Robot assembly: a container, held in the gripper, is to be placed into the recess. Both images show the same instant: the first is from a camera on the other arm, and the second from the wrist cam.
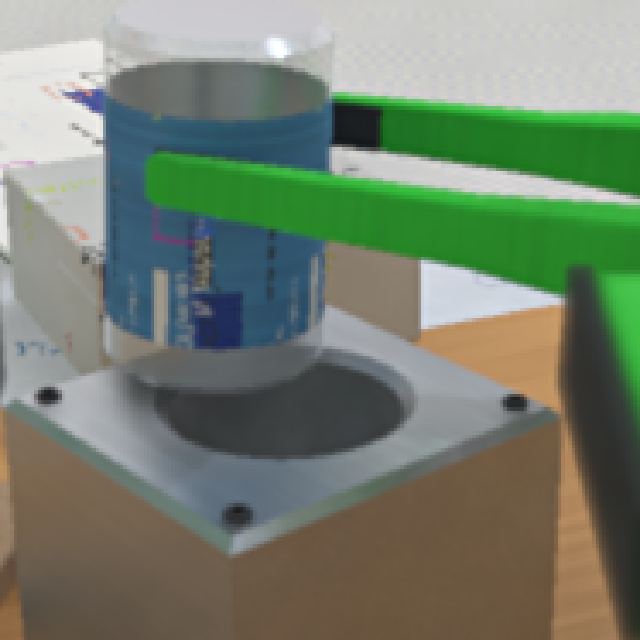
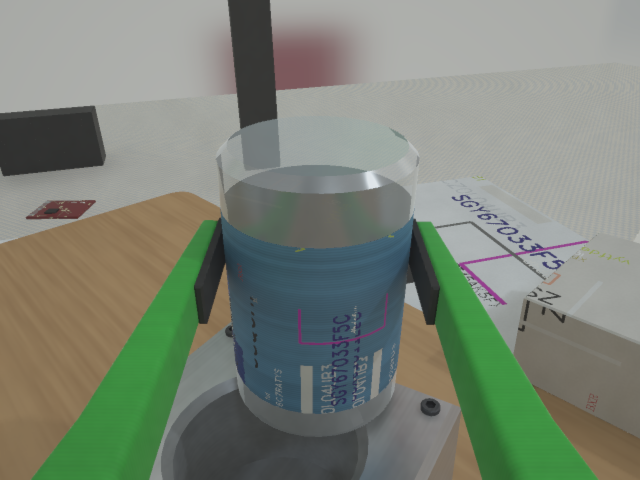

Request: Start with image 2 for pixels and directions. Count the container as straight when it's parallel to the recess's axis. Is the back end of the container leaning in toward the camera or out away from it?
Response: toward
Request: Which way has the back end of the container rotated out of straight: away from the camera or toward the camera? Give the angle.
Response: Toward the camera, 3°
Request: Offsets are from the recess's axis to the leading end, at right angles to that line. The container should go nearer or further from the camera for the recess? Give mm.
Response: Nearer, 15.8 mm.
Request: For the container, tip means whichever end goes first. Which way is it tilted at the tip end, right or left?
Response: left
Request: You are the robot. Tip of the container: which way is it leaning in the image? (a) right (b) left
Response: b
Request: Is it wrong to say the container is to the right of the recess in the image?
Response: No
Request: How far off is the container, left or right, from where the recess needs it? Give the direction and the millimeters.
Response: 12.0 mm right
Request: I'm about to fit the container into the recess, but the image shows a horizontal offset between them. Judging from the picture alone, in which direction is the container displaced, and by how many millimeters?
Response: Right, 12.0 mm.
